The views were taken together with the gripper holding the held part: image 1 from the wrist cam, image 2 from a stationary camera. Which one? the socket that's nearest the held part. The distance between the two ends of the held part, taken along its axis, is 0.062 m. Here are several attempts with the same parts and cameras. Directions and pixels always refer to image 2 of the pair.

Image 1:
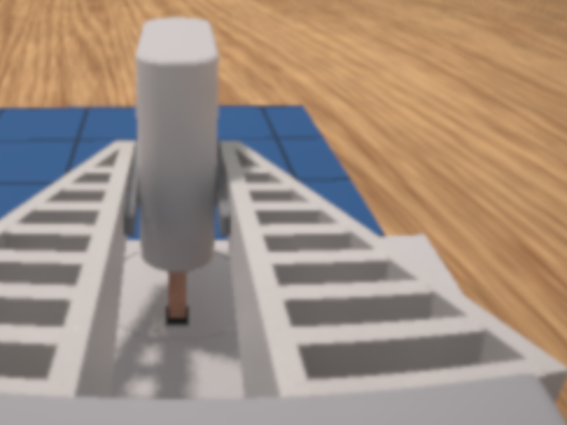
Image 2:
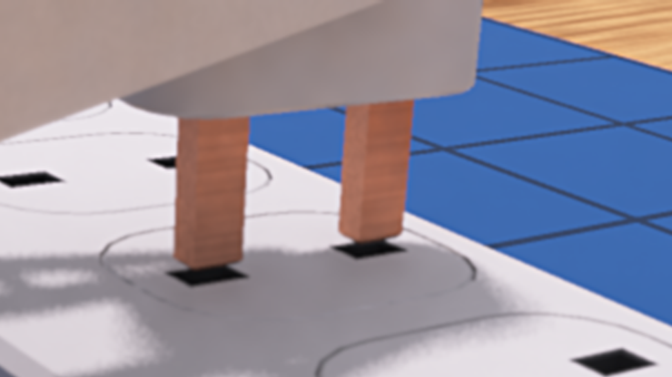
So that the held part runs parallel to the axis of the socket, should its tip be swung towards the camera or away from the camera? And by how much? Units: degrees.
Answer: 0 degrees

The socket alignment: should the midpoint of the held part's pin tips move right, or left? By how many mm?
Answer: 0 mm

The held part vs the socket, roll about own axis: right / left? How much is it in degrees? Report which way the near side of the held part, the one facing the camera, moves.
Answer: 0 degrees

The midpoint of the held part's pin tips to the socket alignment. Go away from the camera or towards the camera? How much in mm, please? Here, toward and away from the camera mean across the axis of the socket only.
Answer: 0 mm
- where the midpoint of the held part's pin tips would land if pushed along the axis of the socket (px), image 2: (290, 261)
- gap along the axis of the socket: 1 mm

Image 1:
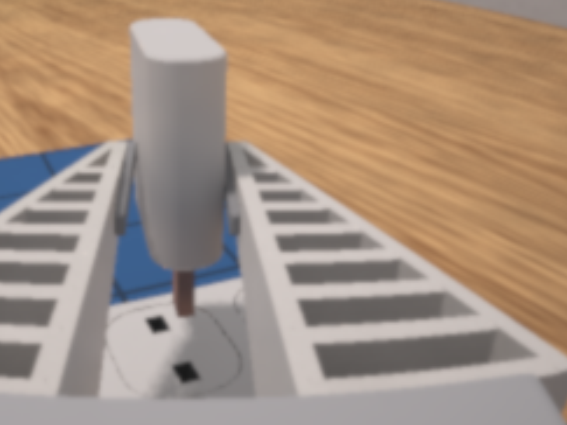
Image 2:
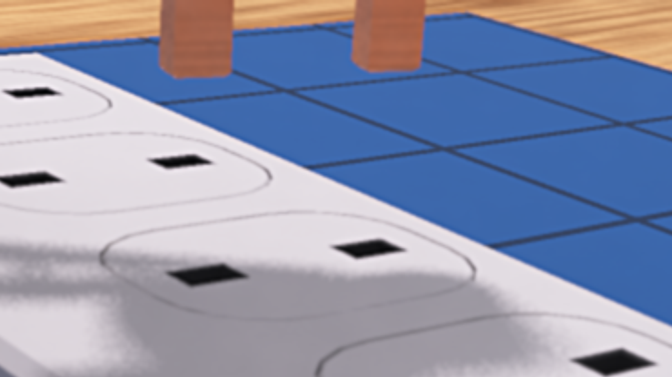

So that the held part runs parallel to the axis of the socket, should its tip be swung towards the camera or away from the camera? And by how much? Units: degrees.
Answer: 0 degrees

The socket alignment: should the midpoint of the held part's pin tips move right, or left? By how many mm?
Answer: right, 1 mm

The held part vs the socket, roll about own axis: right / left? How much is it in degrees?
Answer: left, 11 degrees

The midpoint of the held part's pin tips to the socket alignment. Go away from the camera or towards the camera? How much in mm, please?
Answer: away, 2 mm
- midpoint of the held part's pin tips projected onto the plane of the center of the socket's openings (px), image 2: (281, 265)
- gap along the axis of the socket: 21 mm

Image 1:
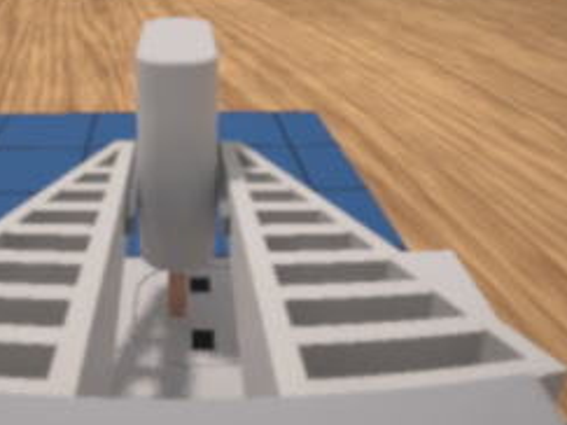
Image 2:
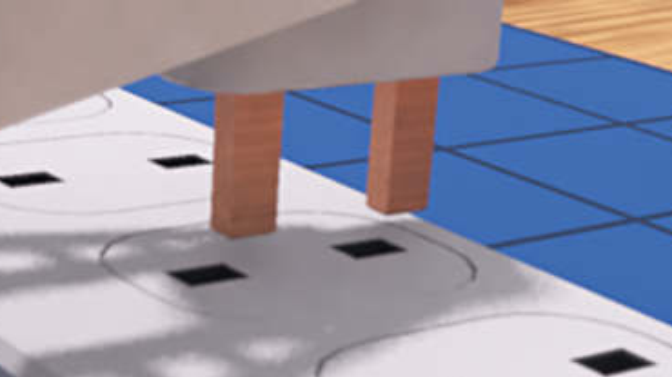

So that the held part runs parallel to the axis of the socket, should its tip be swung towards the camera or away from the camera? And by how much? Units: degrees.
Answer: 0 degrees

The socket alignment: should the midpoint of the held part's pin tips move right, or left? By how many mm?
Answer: left, 3 mm

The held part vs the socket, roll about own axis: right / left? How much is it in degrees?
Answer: 0 degrees

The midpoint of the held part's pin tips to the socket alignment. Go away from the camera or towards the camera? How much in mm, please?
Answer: towards, 10 mm
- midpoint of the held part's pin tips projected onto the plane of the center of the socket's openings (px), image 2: (320, 237)
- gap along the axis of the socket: 2 mm

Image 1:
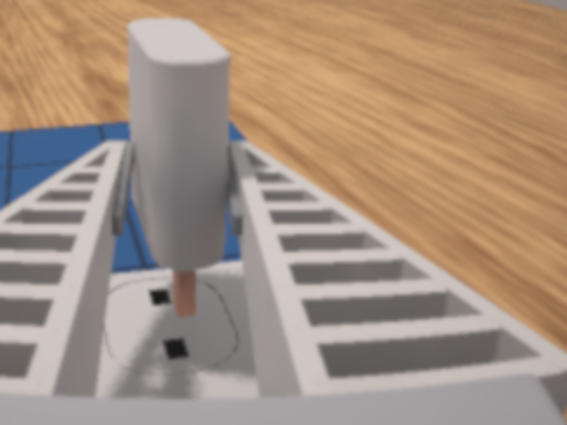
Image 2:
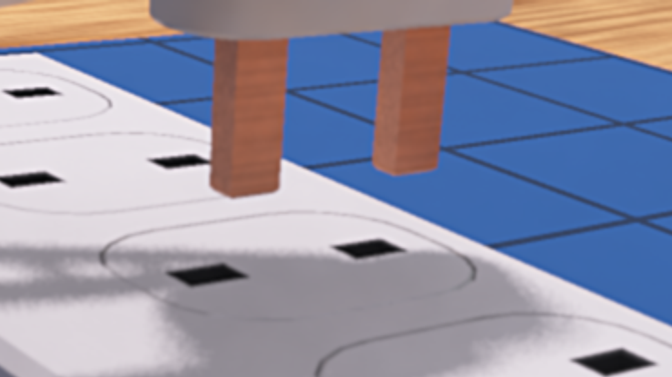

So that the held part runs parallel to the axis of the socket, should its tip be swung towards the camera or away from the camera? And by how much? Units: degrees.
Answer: 0 degrees

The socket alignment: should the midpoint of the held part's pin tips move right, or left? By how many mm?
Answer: left, 3 mm

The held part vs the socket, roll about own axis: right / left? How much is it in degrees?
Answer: right, 1 degree

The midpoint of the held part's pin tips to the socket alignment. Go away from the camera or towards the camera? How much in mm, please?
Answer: 0 mm
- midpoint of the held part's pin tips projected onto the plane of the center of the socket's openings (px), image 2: (321, 264)
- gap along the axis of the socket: 9 mm

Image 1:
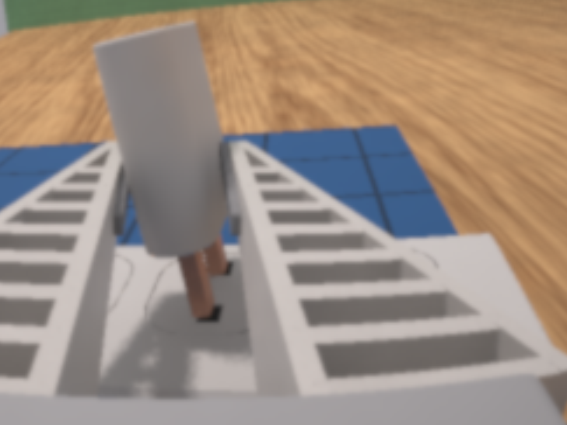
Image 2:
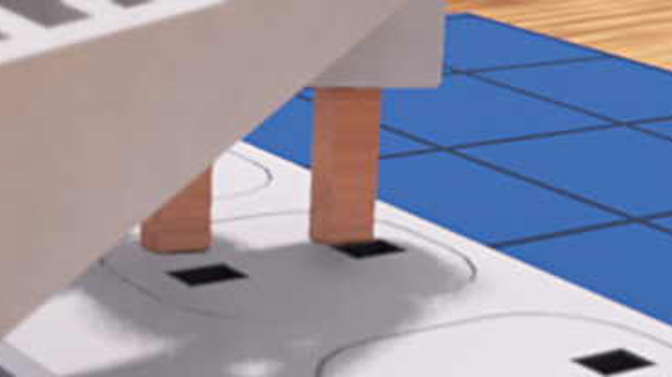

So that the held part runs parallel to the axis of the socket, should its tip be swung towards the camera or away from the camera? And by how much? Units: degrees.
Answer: away, 10 degrees

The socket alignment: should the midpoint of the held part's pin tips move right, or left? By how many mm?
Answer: right, 3 mm

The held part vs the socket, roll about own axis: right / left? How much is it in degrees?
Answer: 0 degrees

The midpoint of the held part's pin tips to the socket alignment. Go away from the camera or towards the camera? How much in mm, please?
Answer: away, 2 mm
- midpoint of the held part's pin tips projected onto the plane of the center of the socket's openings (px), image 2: (259, 265)
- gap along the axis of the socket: 2 mm
